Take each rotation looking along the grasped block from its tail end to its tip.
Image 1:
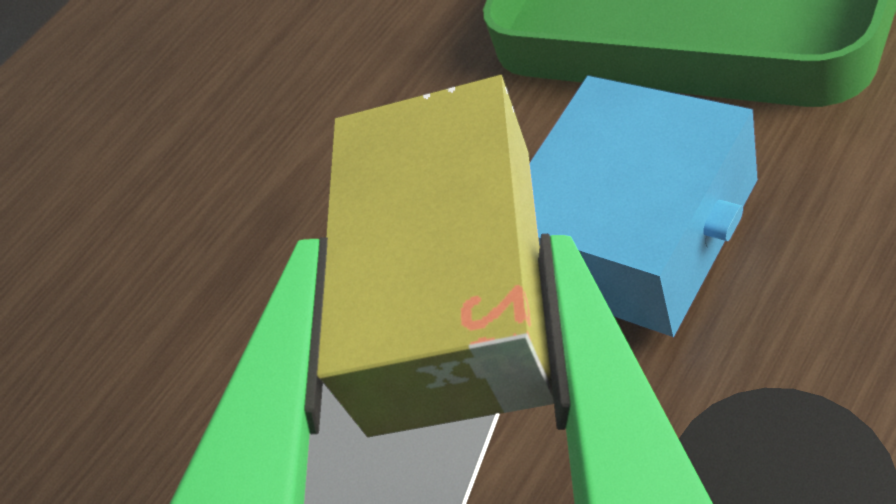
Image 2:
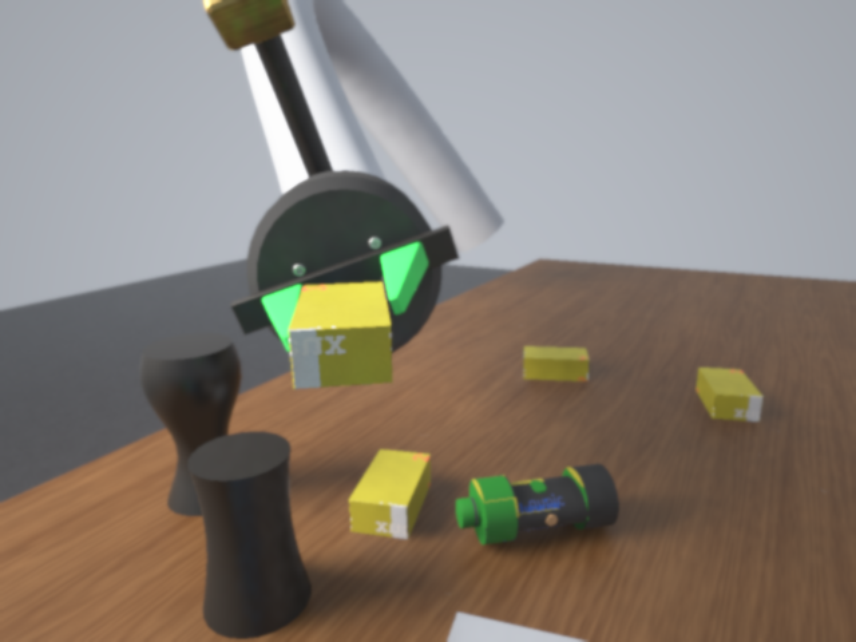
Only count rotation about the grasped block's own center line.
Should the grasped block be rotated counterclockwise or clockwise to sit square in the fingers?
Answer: Clockwise
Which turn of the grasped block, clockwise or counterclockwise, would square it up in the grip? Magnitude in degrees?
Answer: Clockwise, 18 deg
